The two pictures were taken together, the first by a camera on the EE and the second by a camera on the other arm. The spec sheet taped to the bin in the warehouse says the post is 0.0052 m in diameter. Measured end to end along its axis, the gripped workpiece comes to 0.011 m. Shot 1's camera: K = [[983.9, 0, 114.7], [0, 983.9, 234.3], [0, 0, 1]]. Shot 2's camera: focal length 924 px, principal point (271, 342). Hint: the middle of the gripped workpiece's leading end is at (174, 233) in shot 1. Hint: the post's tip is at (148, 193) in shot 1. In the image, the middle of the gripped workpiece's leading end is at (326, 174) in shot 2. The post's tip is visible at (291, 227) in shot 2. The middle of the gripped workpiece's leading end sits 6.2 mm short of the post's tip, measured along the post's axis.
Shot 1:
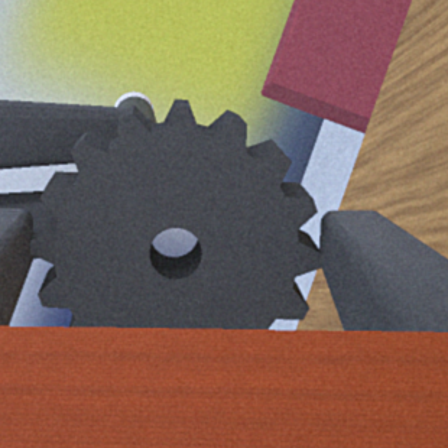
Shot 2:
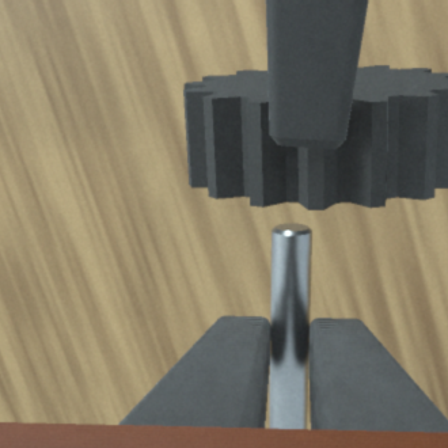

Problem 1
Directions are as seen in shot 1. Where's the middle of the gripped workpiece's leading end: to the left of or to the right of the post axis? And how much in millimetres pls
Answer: Right, 3.2 mm

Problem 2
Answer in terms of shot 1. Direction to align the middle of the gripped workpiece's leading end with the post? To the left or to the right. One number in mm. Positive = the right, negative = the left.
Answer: -3.2

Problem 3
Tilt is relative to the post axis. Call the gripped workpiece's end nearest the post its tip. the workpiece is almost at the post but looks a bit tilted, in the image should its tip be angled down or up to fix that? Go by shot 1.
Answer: its tip should be angled up.

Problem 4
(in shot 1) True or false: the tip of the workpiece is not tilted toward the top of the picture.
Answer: True

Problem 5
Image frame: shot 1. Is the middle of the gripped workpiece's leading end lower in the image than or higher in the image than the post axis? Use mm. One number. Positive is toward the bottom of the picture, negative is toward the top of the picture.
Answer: +4.1

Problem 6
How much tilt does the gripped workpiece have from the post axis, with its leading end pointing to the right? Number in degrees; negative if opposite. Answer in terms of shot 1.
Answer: +3

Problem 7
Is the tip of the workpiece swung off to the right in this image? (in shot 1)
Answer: Yes.

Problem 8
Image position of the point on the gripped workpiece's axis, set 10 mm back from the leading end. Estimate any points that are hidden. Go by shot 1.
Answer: (175, 251)

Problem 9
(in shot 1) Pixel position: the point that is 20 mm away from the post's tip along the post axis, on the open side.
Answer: (154, 228)

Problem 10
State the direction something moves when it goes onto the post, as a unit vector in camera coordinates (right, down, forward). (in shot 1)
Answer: [0.00, -0.25, 0.97]

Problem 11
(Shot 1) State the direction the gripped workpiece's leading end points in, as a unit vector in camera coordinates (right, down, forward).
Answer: [0.04, -0.22, 0.97]

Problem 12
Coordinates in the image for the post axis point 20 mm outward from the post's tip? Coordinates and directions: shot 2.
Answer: (295, 61)

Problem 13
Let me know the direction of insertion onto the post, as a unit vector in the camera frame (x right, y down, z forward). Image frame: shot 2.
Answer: [-0.01, 0.94, 0.35]

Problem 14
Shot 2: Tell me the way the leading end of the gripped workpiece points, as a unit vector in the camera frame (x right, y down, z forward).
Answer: [0.03, 0.92, 0.39]

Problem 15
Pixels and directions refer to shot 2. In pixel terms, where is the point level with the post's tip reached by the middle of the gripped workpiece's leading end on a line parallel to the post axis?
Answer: (325, 222)

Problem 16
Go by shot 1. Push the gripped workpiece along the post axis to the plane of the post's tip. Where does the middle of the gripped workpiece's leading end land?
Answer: (171, 222)
